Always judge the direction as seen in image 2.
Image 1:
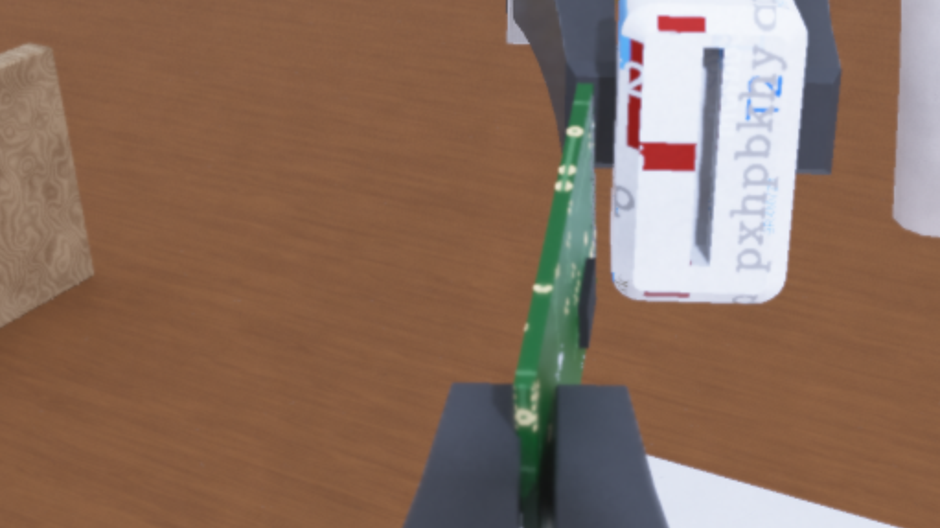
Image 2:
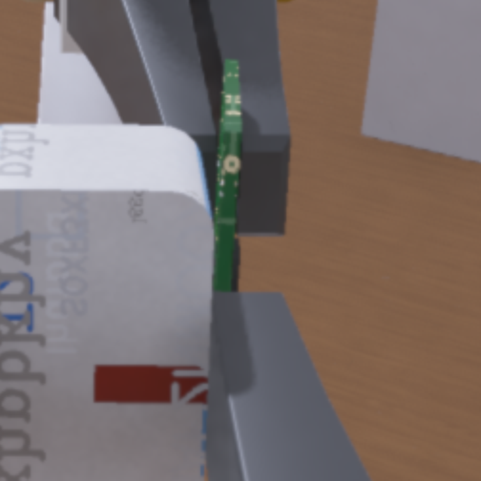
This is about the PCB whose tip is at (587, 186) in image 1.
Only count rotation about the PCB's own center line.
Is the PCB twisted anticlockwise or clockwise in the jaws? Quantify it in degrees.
Clockwise, 2.9°
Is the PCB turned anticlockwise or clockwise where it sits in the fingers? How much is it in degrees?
Clockwise, 2.9°
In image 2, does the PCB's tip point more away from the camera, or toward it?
Toward
